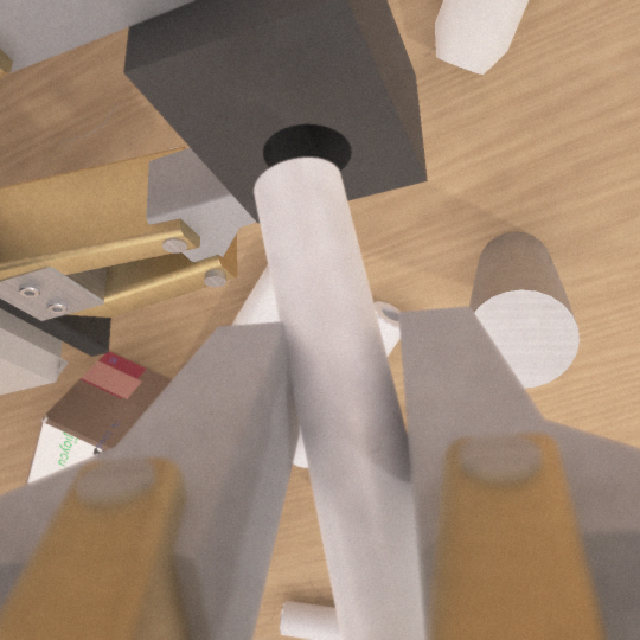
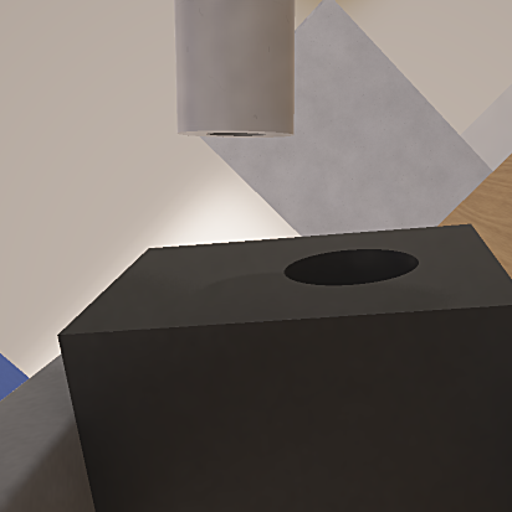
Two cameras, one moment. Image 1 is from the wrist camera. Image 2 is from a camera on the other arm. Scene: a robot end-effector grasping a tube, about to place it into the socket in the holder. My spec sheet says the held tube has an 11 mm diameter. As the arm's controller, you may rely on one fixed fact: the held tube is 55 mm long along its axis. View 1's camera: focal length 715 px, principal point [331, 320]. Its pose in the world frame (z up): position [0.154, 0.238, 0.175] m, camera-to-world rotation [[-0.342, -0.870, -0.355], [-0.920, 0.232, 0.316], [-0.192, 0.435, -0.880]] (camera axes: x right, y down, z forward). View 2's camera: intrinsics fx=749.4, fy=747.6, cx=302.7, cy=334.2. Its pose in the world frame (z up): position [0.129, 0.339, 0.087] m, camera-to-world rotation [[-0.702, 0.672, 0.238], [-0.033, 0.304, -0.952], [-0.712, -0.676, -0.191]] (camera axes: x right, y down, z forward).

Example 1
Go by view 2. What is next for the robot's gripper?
Swing the tube's tail end 6 degrees to the left and 8 degrees nearer to the camera, pivoting on its tip. Move the tube 9.7 mm to the right and 3.5 mm nearer to the camera. Then push it straight in.
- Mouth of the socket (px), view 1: [307, 154]
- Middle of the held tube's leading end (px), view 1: [297, 185]
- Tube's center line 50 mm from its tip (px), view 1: [393, 607]
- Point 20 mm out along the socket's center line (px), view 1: [310, 274]
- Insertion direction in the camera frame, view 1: [-0.03, -0.90, 0.43]
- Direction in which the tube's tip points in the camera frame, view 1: [-0.21, -0.90, 0.39]
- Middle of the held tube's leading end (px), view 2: [236, 134]
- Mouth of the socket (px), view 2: [350, 265]
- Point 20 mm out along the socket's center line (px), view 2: [335, 44]
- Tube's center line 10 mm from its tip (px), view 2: [235, 22]
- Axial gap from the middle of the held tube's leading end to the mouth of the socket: 12.9 mm
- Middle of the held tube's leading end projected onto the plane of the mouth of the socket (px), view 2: [251, 266]
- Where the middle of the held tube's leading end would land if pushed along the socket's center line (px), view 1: [296, 104]

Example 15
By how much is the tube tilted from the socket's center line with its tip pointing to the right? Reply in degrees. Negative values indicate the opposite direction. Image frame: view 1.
-10

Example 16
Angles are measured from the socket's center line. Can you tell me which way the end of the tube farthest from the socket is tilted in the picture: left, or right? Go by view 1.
Right
